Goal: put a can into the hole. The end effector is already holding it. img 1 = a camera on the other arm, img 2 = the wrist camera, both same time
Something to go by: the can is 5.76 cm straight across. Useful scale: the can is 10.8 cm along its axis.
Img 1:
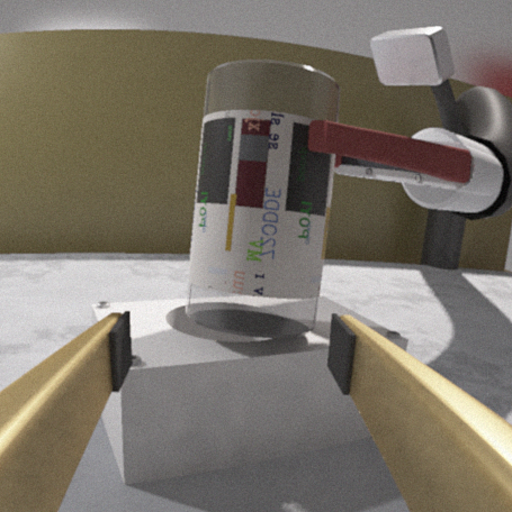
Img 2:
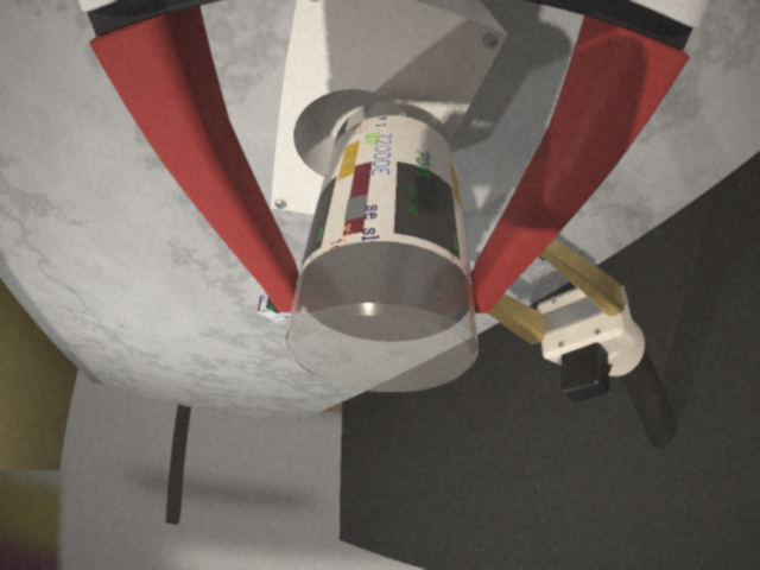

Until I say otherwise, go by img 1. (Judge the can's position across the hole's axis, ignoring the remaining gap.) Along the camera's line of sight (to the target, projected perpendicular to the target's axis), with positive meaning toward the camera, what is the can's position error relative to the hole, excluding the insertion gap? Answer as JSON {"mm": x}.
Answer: {"mm": 16.7}
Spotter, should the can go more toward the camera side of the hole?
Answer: No
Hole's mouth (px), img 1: (227, 319)
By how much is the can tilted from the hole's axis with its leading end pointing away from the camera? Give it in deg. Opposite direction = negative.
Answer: -6
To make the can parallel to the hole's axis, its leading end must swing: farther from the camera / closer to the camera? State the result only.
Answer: Farther
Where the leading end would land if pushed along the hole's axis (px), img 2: (393, 145)
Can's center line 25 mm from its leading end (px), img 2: (391, 182)
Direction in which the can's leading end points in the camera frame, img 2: [0.06, -0.81, 0.59]
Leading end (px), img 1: (250, 322)
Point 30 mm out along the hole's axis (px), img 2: (350, 182)
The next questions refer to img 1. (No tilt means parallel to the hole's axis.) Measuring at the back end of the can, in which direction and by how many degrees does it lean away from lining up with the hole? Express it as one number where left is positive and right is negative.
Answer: -2°
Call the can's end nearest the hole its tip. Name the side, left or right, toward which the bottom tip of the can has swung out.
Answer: left
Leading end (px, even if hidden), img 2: (393, 151)
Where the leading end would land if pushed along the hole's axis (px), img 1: (249, 332)
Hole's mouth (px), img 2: (353, 141)
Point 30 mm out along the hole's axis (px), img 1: (231, 258)
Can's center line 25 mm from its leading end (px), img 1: (256, 266)
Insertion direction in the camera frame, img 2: [0.00, -0.86, 0.51]
